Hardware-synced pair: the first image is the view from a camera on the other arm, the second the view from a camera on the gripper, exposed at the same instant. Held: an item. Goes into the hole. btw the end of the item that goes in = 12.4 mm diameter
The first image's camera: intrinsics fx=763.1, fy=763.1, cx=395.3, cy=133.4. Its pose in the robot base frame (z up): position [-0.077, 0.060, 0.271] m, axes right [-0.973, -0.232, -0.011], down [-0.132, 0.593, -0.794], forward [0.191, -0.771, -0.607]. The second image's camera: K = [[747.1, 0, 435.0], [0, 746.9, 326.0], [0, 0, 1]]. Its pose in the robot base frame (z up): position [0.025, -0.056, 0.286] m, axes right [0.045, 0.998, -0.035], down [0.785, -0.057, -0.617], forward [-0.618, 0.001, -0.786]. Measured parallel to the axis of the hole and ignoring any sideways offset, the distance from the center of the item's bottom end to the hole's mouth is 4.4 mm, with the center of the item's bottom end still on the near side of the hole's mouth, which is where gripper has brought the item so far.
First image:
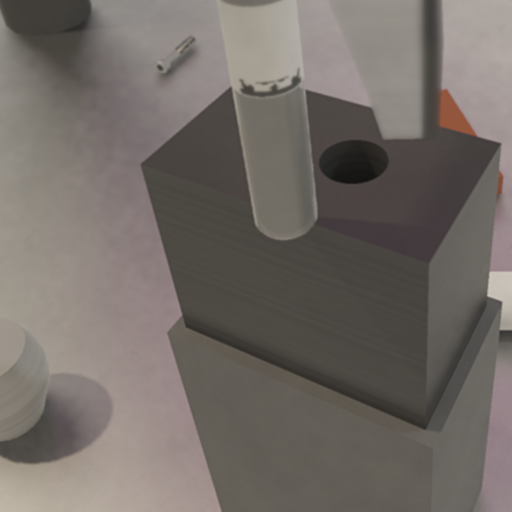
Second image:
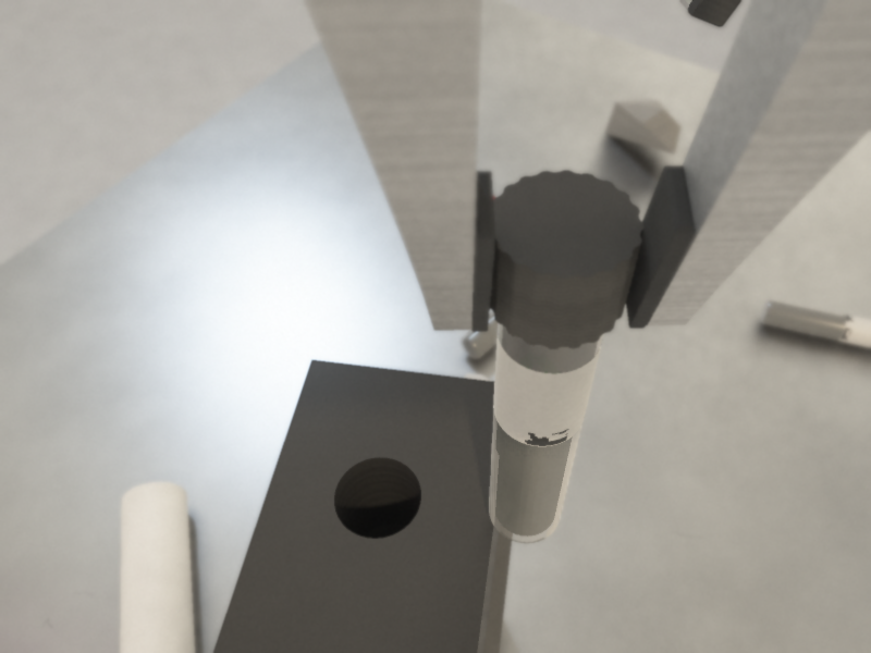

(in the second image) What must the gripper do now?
Move the item 25.8 mm to the left and 6.1 mm away from the viewer. Then guide it straight in.
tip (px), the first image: [286, 219]
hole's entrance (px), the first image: [353, 161]
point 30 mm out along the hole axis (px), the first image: [347, 47]
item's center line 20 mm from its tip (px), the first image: [276, 140]
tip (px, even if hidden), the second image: [524, 511]
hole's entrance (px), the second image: [377, 496]
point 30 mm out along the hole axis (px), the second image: [358, 409]
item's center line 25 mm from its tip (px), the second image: [534, 438]
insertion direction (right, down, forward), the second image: [0.03, 0.62, 0.79]
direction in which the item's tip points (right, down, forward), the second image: [0.03, 0.62, 0.79]
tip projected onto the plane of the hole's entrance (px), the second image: [522, 521]
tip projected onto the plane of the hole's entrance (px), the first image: [288, 235]
